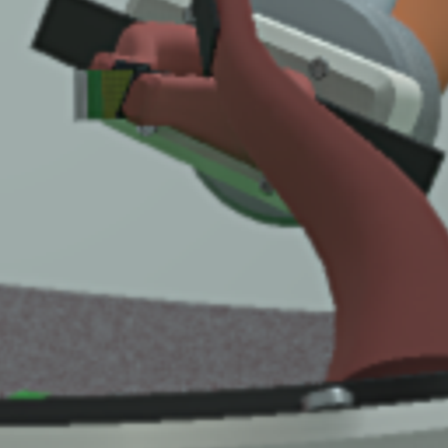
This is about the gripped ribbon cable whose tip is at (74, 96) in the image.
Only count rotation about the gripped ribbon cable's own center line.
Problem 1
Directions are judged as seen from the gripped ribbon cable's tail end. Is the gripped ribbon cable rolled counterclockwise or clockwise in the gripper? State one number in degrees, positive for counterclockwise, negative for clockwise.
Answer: -24
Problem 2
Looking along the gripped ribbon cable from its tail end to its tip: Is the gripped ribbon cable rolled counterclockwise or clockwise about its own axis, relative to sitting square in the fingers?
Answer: clockwise
